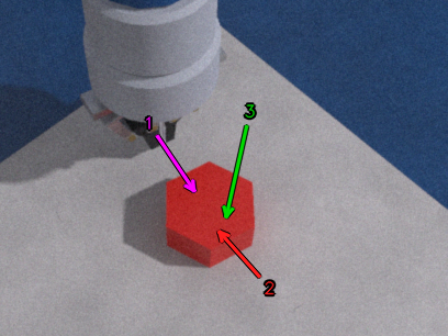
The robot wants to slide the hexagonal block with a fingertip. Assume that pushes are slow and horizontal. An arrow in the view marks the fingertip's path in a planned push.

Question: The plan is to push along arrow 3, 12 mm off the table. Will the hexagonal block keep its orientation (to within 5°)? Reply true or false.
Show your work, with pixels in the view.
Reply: The push goes from (246, 126) to (226, 216).
In the view, it goes mostly down.
The center of mass is at (209, 214).
The push's line passes right of the center of mass.
Pushing down, right of the center of mass, turns it clockwise.
Answer: false
